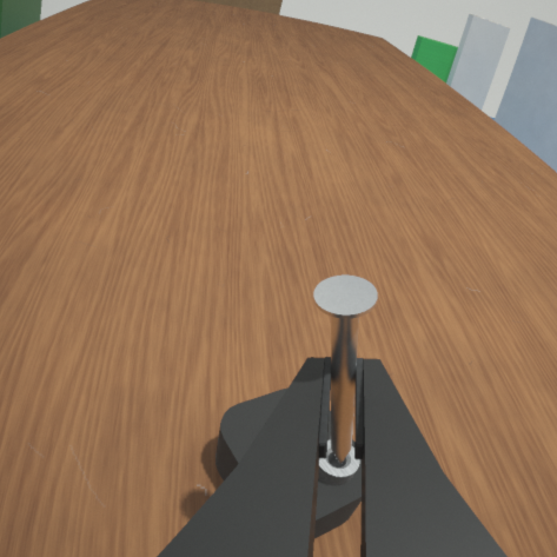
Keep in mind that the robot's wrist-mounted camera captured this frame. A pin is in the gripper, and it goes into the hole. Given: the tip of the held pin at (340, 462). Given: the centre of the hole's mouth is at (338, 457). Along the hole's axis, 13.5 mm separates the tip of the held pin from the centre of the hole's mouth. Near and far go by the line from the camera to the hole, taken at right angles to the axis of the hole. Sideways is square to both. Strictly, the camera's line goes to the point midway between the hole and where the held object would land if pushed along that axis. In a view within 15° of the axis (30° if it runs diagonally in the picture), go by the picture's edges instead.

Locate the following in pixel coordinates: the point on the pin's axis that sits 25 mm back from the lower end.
(342, 412)

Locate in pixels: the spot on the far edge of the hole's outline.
(341, 450)

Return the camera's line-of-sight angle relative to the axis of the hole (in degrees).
35

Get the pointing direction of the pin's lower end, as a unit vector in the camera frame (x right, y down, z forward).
[0.00, 0.87, 0.50]

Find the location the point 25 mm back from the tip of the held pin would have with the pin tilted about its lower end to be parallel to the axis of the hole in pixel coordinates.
(365, 414)

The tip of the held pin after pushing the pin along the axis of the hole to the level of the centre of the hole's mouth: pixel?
(329, 483)

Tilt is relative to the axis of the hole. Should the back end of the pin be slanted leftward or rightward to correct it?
It should be slanted rightward.

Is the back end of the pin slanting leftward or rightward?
It slants leftward.

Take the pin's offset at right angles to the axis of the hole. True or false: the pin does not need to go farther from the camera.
False

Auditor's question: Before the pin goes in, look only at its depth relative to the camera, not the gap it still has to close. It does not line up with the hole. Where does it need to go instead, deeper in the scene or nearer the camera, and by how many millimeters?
Deeper in the scene, 11 mm
